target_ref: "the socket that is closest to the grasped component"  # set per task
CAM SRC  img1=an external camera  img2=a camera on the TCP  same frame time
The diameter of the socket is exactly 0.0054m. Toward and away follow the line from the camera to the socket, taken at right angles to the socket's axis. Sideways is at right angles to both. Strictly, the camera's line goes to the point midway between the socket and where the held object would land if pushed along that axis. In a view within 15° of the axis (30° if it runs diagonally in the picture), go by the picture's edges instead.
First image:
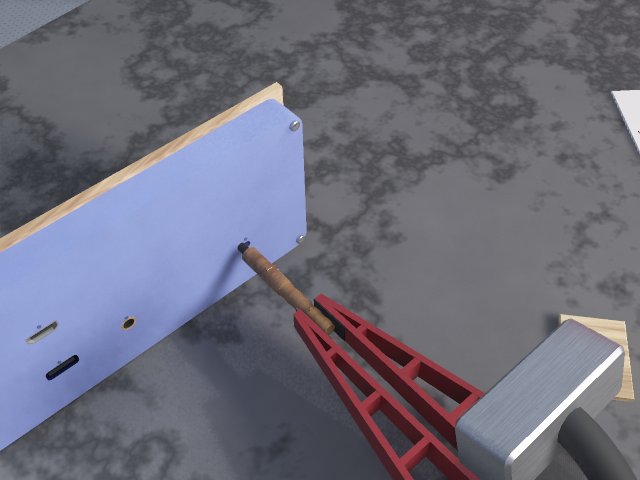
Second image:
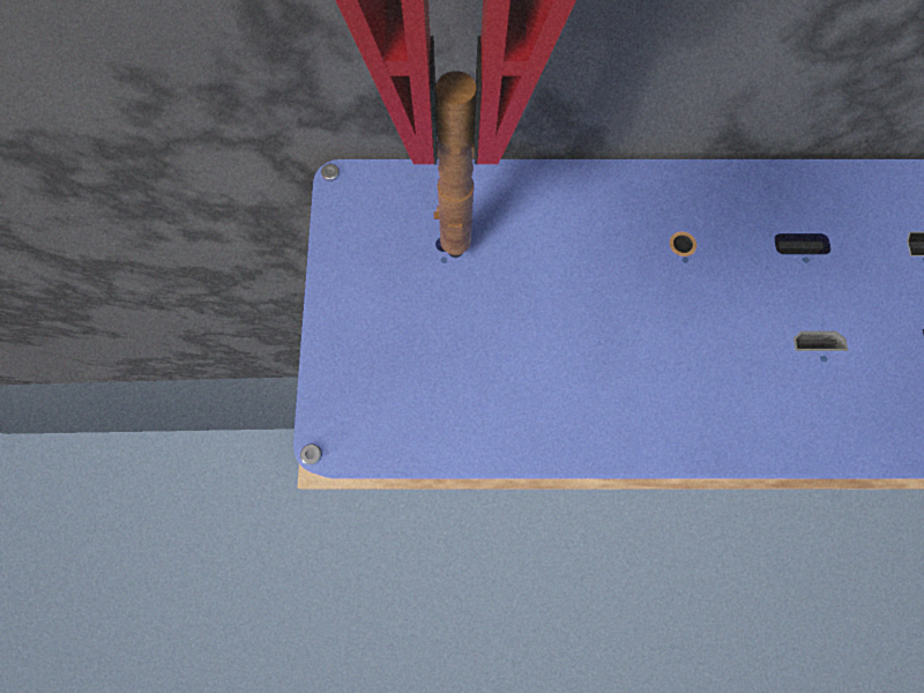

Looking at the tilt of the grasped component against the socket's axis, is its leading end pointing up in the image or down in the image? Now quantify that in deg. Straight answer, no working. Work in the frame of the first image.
0.0 degrees
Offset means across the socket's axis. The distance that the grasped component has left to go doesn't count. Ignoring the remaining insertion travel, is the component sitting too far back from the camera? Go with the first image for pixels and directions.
No.
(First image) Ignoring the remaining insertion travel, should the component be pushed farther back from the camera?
Yes.
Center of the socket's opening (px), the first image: (246, 245)
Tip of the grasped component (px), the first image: (240, 246)
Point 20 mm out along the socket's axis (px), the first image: (269, 267)
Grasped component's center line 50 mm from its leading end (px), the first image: (300, 303)
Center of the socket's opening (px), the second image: (444, 244)
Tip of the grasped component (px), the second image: (455, 251)
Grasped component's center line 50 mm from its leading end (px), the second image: (455, 154)
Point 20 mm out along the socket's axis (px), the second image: (442, 211)
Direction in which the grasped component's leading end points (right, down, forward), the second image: [0.00, 0.27, 0.96]
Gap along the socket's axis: 0.2 mm
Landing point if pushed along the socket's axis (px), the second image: (455, 251)
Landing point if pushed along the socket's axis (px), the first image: (240, 245)
